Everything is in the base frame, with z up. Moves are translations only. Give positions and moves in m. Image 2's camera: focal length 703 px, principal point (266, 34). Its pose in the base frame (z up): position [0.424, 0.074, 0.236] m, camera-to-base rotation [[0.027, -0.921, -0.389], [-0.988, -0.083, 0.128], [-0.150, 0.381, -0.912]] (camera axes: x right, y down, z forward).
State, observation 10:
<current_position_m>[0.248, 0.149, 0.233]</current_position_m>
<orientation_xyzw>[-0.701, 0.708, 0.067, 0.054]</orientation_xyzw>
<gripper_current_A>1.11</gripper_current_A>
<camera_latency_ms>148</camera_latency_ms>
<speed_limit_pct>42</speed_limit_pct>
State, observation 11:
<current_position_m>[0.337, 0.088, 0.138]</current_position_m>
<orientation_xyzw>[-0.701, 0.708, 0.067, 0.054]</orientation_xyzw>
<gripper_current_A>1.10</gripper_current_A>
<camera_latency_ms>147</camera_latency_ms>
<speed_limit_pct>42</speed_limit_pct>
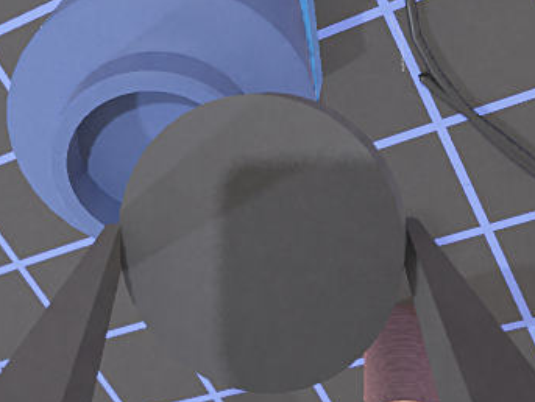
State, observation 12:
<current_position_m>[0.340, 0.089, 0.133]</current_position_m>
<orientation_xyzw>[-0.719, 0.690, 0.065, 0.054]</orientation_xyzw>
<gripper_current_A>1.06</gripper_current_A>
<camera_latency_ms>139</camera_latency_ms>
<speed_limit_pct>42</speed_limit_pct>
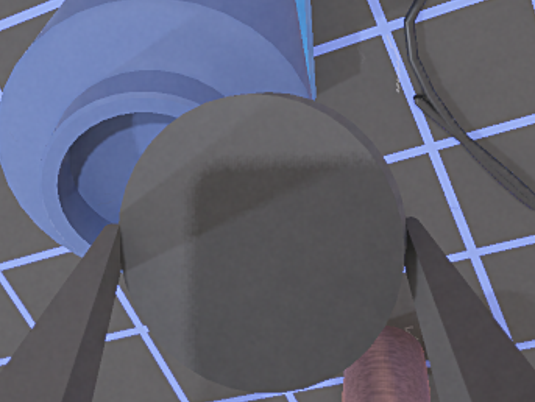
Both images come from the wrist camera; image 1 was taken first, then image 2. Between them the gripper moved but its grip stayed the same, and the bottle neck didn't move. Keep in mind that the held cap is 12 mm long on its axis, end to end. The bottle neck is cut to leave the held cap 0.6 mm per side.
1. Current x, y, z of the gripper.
[0.340, 0.089, 0.133]

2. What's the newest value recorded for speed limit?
42%
